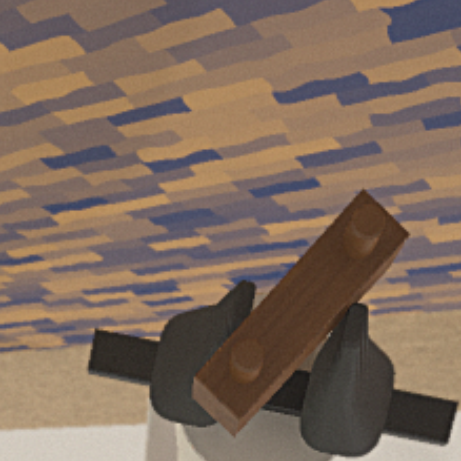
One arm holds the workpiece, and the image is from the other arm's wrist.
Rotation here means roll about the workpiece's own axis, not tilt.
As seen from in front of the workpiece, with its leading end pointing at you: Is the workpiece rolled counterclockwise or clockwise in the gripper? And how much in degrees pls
31° clockwise
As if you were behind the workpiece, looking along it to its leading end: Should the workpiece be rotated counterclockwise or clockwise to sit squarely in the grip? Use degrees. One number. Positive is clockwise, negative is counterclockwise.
+31
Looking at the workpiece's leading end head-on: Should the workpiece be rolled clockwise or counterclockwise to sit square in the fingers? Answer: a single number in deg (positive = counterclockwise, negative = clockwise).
+31
